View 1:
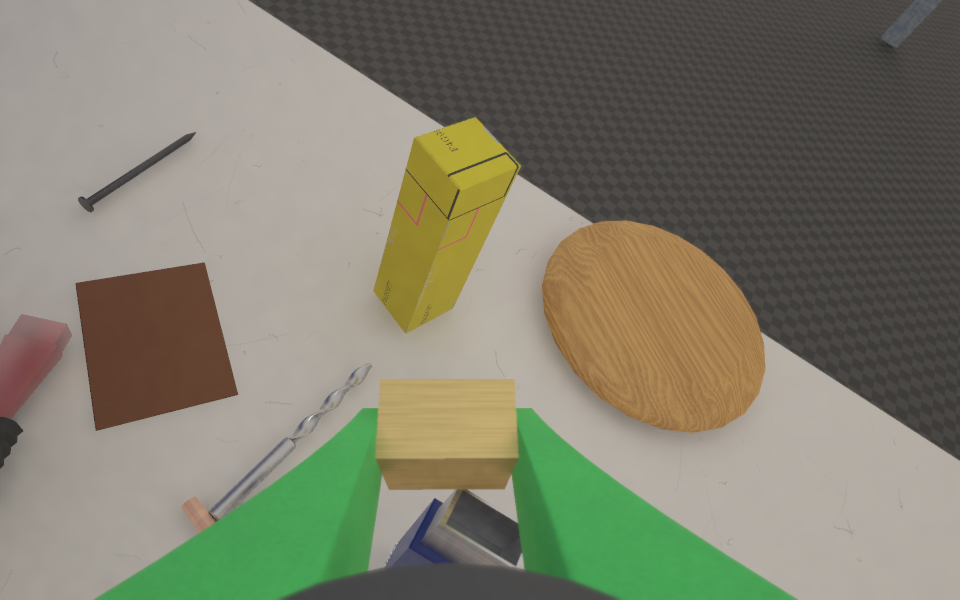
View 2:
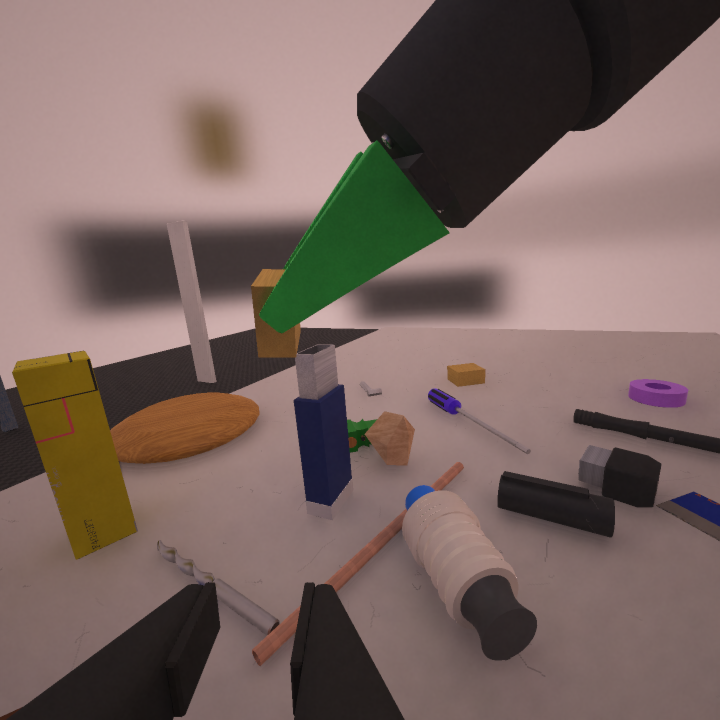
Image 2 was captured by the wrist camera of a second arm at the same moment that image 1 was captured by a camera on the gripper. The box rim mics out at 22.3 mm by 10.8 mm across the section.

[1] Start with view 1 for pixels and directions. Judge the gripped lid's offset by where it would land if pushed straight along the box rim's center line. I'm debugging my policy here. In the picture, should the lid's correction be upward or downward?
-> Downward
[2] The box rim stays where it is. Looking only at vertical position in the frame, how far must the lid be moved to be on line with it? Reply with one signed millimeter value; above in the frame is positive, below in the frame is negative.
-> -15 mm
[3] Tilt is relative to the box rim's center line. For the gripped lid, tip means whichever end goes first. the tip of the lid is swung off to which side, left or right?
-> right
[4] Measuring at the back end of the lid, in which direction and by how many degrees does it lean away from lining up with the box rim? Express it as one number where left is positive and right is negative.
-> +13.7°
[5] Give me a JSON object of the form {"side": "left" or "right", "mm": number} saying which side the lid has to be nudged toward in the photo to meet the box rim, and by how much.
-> {"side": "right", "mm": 12}
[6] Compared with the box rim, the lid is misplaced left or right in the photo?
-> Left
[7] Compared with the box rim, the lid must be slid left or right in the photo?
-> Right
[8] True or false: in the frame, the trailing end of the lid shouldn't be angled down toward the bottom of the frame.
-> True
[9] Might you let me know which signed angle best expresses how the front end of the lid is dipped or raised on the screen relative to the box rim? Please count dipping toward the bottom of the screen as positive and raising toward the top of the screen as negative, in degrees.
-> -5.8°
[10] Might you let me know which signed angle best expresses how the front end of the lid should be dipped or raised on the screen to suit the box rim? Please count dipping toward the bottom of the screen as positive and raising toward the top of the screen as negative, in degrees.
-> +5.8°
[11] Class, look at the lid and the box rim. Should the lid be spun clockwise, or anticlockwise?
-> clockwise
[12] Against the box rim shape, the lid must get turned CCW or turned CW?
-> CW
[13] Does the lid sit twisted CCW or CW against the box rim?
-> It sits twisted 27.9° CCW.
